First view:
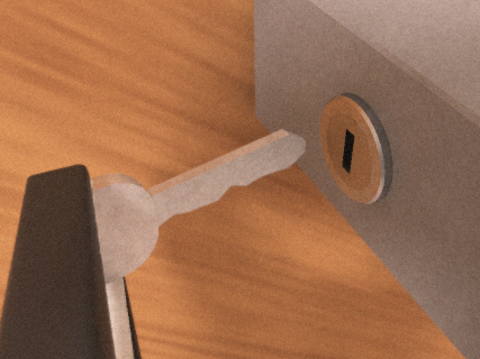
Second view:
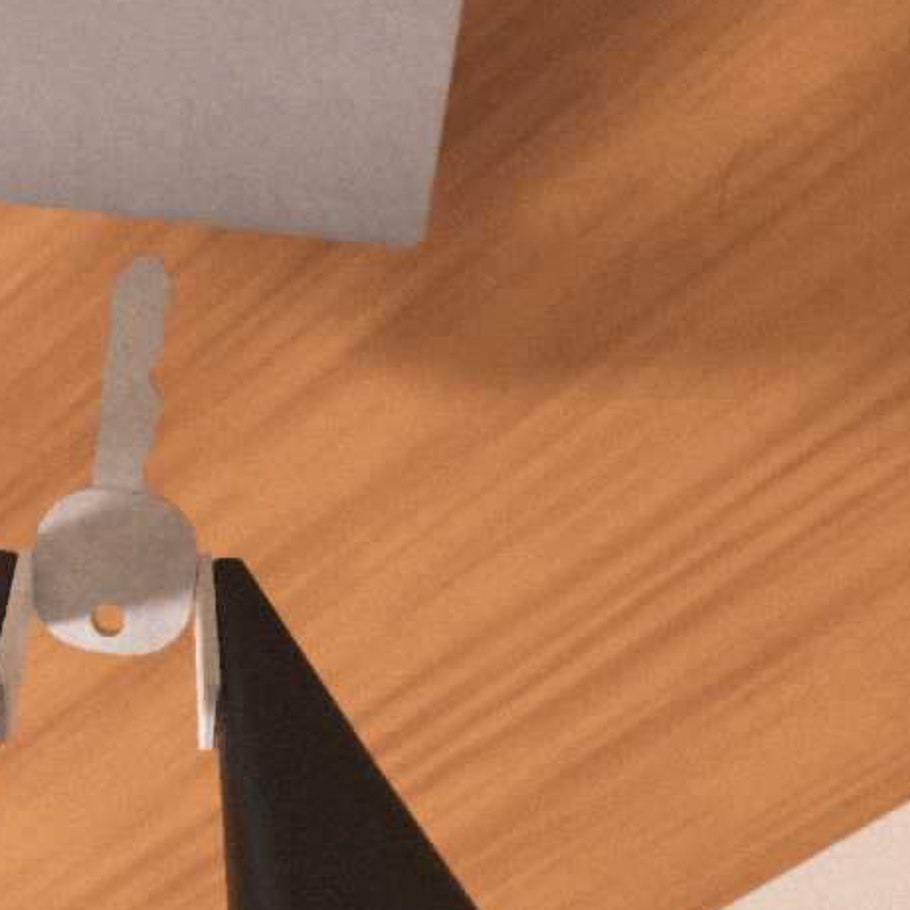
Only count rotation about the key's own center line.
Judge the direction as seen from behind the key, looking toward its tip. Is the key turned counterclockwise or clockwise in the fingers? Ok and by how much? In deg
Counterclockwise, 7°

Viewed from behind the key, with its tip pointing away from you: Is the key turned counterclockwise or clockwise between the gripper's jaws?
Counterclockwise

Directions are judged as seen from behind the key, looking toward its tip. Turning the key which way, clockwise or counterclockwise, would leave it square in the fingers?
Clockwise
